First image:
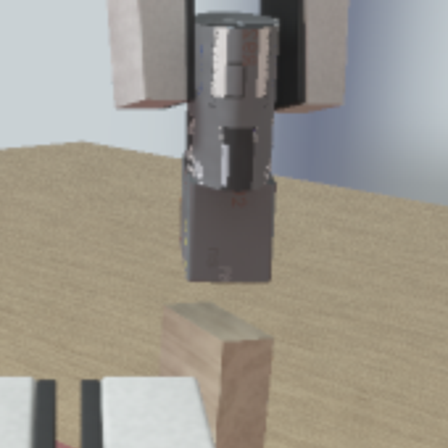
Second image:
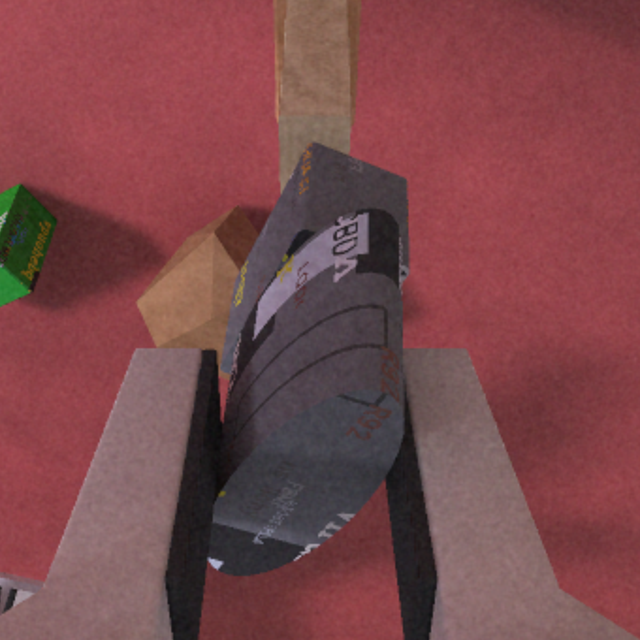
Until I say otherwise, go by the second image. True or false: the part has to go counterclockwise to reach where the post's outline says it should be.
True.

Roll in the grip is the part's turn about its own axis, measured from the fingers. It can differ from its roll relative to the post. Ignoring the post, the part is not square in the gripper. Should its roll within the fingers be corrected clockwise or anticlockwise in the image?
Anticlockwise

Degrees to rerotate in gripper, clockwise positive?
-23°

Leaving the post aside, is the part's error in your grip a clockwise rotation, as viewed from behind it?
Yes

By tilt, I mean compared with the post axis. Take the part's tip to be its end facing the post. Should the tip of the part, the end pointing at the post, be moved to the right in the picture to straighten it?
No

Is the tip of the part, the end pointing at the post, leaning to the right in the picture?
Yes

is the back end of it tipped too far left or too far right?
left
